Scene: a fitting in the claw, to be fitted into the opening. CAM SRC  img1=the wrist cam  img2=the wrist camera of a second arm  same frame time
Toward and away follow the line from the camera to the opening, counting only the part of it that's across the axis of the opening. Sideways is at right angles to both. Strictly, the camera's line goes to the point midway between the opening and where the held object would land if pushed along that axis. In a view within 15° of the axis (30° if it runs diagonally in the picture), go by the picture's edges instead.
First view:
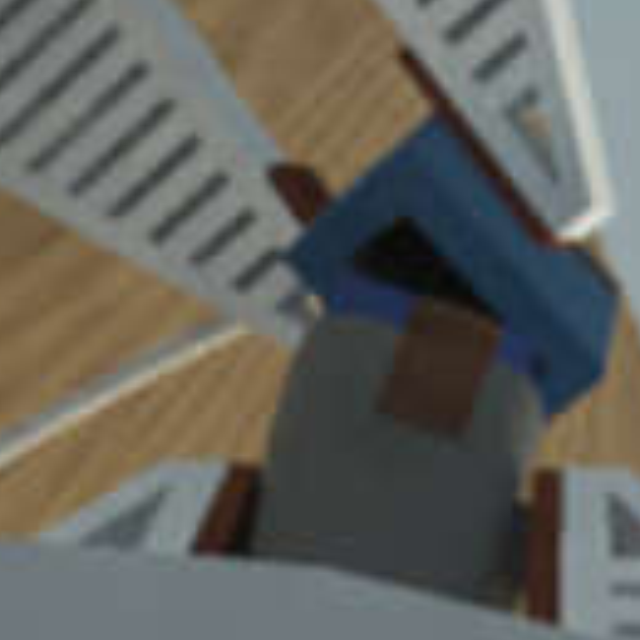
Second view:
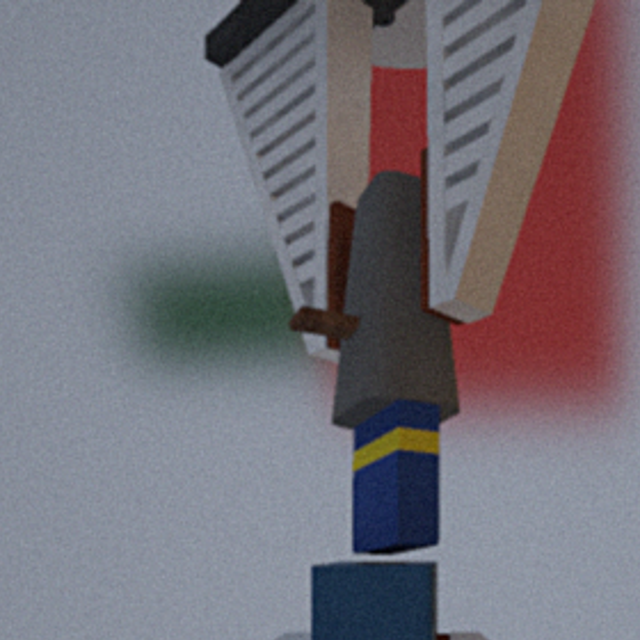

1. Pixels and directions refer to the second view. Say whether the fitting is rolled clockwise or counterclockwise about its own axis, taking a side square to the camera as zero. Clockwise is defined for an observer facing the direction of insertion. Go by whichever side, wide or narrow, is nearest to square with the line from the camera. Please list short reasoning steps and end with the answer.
Across its tip, its midline runs from (374, 549) to (412, 551)
Square to the camera, that would run from (372, 550) to (414, 550)
So it's rolled about 23° counterclockwise
So: counterclockwise

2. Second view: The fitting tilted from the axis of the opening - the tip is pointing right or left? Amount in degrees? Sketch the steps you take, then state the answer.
Tip at (393, 550)
50 mm back along its center line: (395, 249)
If it were straight, that would be at (393, 235)
The difference has a component of 2.1 px right
At about 6.19 px/mm, that's 2.1 / 6.19 = 0.3 mm
Its back end leans asin(0.3 / 50) = 0° that way
So: 0 degrees

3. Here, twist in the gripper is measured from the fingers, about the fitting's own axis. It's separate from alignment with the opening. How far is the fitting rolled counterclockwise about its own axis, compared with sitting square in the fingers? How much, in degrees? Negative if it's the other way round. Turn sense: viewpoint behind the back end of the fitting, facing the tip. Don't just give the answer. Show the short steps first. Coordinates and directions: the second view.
Across its tip, its midline runs from (374, 549) to (412, 551)
Square in the fingers, that would run from (377, 548) to (408, 551)
So it's rolled about 20° clockwise
So: -20

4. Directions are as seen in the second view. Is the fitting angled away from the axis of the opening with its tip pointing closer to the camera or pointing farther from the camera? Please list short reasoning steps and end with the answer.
If it were straight, the fitting would be seen about 89° from end-on
It's seen about 95° from end-on
Its back end leans 95 - 89 = 6° farther from the camera, so its tip points closer to the camera
So: closer

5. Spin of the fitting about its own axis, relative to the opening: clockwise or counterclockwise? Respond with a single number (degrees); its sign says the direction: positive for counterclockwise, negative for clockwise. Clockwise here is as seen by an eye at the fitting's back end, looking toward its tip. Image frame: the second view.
28
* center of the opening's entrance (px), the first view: (444, 314)
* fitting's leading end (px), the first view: (427, 333)
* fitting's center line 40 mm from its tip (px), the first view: (380, 533)
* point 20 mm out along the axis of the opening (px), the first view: (409, 381)
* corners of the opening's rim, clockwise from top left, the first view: (349, 262), (403, 215), (539, 367), (484, 411)
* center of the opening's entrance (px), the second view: (381, 563)
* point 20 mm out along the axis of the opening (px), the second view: (381, 437)
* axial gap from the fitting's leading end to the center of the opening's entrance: 2.0 mm
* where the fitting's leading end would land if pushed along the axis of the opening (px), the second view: (393, 563)
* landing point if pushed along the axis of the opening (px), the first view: (431, 327)

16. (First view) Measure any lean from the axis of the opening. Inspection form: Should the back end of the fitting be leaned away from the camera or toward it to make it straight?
The back end should be leaned 2° toward the camera.

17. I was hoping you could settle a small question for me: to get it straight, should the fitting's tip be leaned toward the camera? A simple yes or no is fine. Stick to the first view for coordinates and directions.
No
